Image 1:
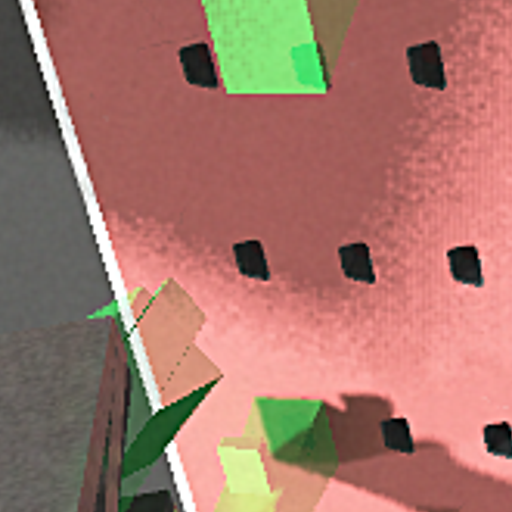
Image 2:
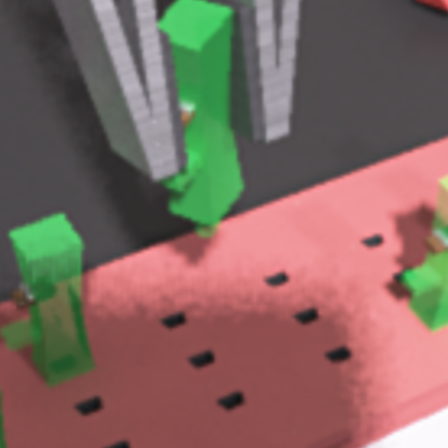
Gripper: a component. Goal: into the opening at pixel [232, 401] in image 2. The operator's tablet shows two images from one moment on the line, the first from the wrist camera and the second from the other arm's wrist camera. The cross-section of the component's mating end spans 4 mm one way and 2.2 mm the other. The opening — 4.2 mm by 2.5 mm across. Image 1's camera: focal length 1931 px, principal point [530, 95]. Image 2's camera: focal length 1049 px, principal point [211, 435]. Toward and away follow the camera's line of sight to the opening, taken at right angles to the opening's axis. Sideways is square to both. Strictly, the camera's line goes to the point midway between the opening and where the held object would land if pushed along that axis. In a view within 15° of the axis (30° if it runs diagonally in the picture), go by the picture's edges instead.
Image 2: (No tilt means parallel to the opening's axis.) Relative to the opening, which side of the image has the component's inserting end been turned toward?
Right
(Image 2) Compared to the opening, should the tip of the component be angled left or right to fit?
Left.
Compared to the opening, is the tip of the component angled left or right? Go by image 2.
Right.
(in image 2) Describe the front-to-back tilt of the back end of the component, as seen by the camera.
Leaning toward the camera
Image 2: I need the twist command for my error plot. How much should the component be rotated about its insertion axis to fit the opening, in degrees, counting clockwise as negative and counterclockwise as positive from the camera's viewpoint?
-31.1°
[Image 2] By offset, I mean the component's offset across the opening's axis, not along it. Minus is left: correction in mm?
4.4 mm
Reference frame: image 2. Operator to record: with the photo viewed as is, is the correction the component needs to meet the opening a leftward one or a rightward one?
Rightward
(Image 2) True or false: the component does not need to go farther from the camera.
True
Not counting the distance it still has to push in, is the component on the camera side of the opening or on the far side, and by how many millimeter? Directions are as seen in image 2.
On the far side, 8.0 mm.
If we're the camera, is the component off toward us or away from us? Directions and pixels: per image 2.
away from us
